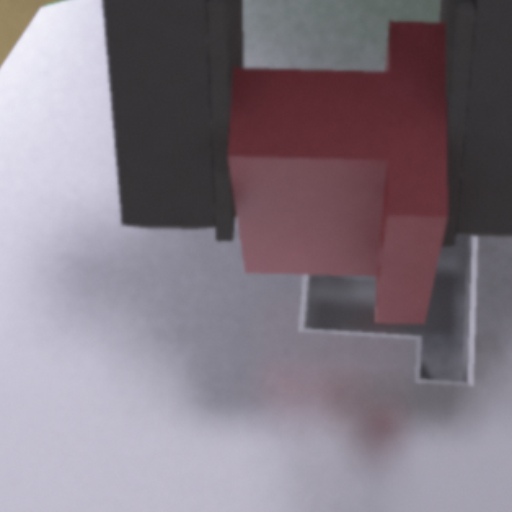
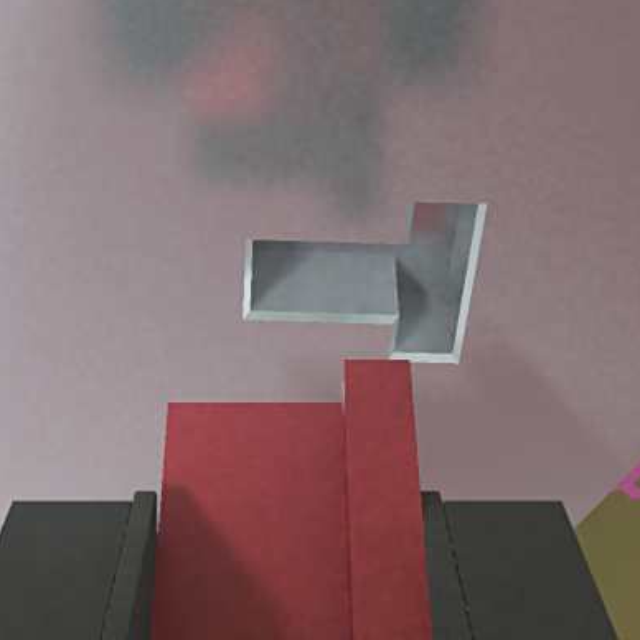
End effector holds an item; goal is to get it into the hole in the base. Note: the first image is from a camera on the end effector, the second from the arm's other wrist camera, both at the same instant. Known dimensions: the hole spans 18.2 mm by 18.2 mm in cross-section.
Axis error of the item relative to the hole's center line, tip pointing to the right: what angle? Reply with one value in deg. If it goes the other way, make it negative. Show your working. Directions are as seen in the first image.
Tip at [335, 236]
20 mm back along its center line: [337, 157]
If it were straight, that would be at [337, 157]
The difference has a component of 0.0 px to the right
At about 11.33 px/mm, that's 0.0 / 11.33 = 0.0 mm
Its rear end leans asin(0.0 / 20) = 0° that way
Answer: 0
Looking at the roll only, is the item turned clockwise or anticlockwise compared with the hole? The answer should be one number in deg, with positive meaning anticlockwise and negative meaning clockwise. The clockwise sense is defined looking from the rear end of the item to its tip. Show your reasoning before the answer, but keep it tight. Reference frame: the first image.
Across its tip, its midline runs from [247, 234] to [424, 238]
Matched to the hole, that would run from [247, 230] to [424, 242]
So it's rolled about 3° anticlockwise
Answer: 3
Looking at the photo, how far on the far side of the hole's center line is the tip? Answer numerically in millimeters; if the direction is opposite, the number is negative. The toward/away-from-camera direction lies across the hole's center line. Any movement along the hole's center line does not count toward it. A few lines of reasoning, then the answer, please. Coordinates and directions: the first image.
The first image: tip at [335, 236], hole at [388, 295]
The second image: tip at [287, 437], hole at [358, 284]
Let g be the gap along the axis, d the offset away from the first image's camera, and s the offset to the right in the first image
s ≈ -6.1 mm
In the first image it looks 5.1 mm out along the axis: 0.32 g + 0.95 d + 0.06 s = 5.1
In the second image it looks 11.4 mm out along the axis: 0.72 g - 0.69 d + 0.09 s = 11.4
Solving: g = 16.7 mm, d = 0.1 mm
Answer: 0.1
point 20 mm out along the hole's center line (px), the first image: [397, 231]
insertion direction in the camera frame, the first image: [-0.03, 0.42, 0.91]
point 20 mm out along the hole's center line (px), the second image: [367, 475]
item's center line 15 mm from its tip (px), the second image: [287, 609]
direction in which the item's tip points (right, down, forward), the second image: [0.00, -0.66, 0.75]
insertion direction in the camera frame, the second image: [0.00, -0.66, 0.75]
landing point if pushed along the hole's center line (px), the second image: [287, 280]
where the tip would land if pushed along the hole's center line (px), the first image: [334, 289]
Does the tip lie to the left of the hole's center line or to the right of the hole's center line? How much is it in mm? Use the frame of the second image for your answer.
left, 6.0 mm
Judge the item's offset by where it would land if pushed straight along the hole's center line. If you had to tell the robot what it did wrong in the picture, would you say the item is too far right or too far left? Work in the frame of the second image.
I'd say it's too far left.
